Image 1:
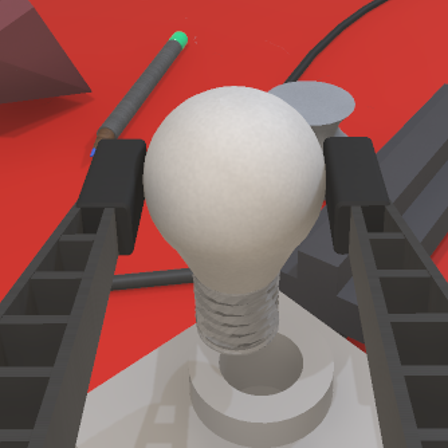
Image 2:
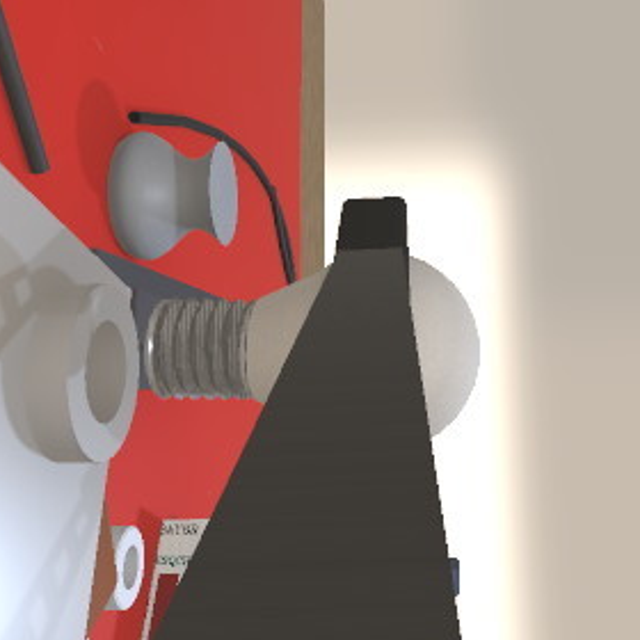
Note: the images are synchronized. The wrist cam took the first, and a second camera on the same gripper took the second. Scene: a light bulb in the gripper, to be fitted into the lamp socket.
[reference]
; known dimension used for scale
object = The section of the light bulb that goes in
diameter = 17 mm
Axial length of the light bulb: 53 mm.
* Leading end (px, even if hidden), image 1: (237, 324)
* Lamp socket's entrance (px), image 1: (261, 361)
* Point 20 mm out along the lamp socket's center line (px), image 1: (261, 286)
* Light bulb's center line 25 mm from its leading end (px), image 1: (235, 228)
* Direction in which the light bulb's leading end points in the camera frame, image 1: [0.01, 0.87, 0.49]
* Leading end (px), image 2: (162, 347)
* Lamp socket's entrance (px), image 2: (107, 371)
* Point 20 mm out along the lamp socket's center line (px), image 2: (221, 369)
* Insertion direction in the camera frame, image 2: [-1.00, 0.03, 0.08]
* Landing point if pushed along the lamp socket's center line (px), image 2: (100, 348)
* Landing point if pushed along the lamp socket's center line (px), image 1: (237, 363)

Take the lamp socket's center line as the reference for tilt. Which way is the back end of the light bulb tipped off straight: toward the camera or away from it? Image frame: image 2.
The back end is tipped toward the camera.

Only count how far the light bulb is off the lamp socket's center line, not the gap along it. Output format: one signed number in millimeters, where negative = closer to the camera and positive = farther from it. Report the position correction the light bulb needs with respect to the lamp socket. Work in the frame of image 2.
2.9

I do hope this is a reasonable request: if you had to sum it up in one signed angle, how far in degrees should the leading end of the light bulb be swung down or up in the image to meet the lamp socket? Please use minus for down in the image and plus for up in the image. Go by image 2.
-2°

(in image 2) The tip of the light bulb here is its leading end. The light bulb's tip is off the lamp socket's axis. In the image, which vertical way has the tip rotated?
Up

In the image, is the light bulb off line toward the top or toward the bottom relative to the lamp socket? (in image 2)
Toward the top

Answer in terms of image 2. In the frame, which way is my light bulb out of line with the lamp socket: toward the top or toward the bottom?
top

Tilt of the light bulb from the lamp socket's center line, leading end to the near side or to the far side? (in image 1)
Far side

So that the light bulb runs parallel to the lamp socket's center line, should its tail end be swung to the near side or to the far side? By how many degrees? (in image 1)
Far side, 3°
